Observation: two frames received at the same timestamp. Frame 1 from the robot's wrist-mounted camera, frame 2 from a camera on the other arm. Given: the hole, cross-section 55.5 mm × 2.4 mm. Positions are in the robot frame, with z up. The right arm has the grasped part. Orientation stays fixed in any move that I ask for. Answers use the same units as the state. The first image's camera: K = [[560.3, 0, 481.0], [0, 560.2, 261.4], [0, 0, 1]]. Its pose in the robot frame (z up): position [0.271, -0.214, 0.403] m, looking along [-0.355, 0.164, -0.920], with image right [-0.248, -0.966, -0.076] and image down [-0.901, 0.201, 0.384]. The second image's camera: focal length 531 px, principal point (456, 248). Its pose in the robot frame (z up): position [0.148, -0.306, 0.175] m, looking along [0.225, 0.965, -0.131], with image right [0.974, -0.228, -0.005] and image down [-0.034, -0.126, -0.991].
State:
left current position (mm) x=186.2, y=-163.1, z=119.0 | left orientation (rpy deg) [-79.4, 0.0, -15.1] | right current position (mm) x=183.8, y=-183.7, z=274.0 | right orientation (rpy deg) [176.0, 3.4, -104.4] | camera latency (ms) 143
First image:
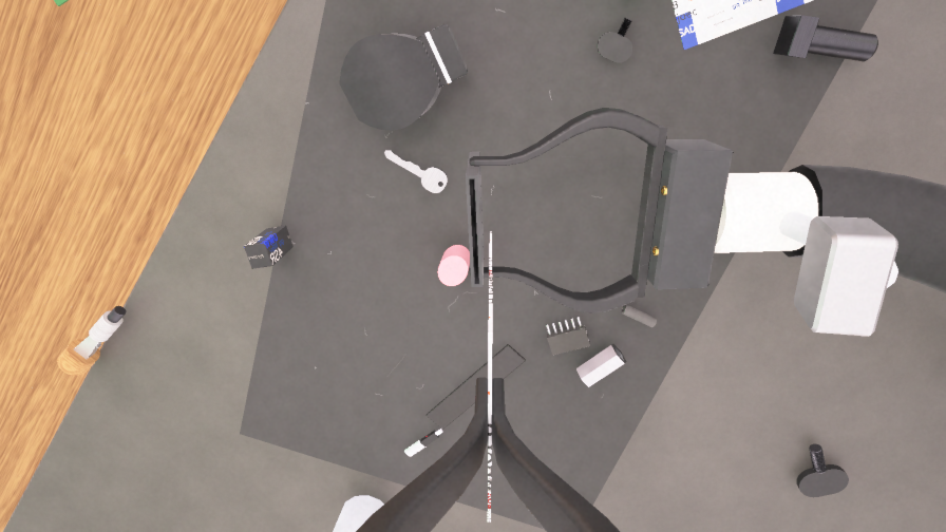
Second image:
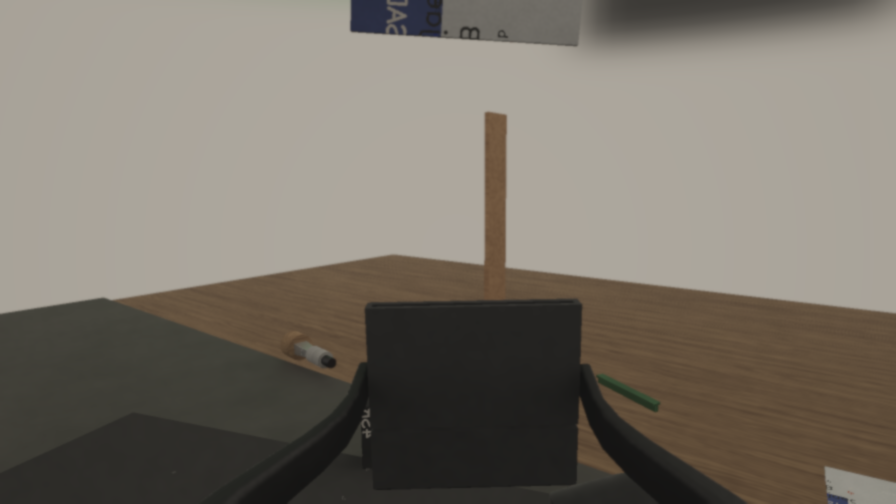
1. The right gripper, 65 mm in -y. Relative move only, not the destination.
x=0.0, y=-65.0, z=0.0
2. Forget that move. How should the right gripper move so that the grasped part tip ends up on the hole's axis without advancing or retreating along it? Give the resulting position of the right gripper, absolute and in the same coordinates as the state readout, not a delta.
x=187.6, y=-176.2, z=274.5
